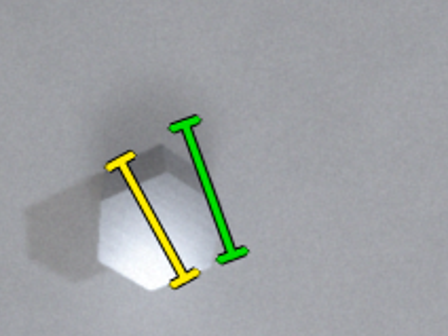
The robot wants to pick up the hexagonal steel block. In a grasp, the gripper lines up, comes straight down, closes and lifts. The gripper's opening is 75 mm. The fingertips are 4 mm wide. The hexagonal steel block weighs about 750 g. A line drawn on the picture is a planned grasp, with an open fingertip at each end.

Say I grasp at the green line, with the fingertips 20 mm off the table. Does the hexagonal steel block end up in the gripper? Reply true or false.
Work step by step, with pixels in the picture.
Open fingertips: (184, 124) and (232, 255)
Way in: clear.
The fingers overlap it by 15 mm from their tips.
They meet a corner or a slope.
That's too steep for friction to hold.
Answer: false
